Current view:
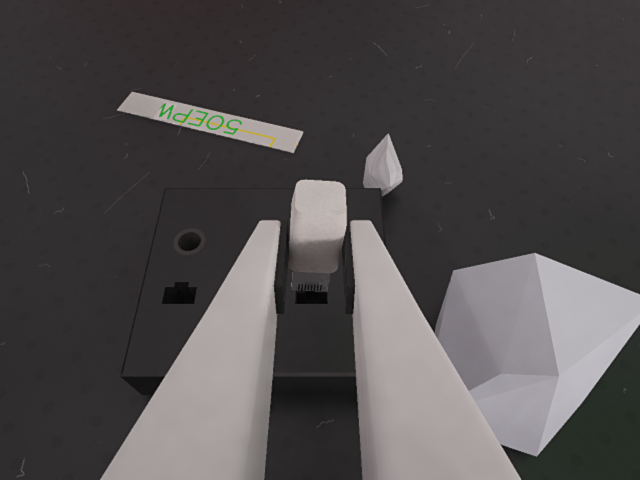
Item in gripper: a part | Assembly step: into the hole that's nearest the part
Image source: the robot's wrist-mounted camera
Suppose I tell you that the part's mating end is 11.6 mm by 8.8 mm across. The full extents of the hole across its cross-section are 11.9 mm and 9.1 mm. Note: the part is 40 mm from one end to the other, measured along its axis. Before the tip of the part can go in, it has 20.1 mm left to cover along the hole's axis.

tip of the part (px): [309, 282]
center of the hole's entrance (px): [311, 295]
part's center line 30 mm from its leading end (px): [317, 222]
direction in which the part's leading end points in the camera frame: [-0.09, 0.63, 0.77]
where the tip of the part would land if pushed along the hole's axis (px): [310, 309]
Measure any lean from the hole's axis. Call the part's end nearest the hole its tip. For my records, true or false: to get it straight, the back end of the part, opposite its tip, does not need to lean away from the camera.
True
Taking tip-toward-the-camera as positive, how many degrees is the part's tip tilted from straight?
6 degrees
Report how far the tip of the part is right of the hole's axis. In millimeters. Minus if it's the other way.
-0.6
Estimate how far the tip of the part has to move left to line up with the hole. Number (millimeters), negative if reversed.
-0.6
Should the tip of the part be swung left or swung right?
It should be swung right.
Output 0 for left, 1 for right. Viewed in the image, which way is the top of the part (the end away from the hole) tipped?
1
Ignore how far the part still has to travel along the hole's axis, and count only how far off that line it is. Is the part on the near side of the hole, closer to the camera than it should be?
Yes
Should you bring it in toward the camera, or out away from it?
Out away from it
